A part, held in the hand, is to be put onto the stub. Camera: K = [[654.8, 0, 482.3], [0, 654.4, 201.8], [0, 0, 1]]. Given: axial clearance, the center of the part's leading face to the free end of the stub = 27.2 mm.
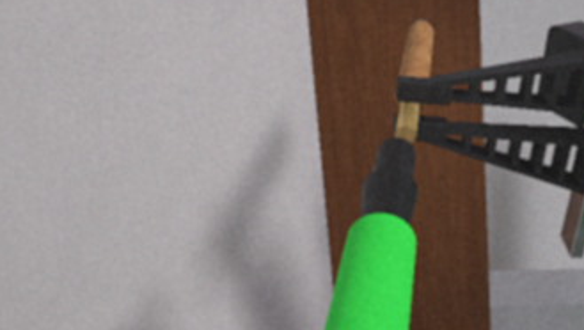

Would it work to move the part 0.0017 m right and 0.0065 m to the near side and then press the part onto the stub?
Not yet. That move goes the wrong way. Move the part 0.0017 m right and 0.0065 m to the far side. Then push it straight on.
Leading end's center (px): (396, 154)
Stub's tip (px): (405, 135)
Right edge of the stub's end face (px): (415, 137)
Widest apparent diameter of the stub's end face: 21 px
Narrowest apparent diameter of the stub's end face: 19 px
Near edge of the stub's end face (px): (407, 126)
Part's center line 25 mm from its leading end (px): (389, 196)
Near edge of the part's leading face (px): (399, 136)
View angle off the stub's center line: 25°
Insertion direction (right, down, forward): [-0.04, -0.51, 0.86]
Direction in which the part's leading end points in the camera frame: [-0.04, -0.51, 0.86]
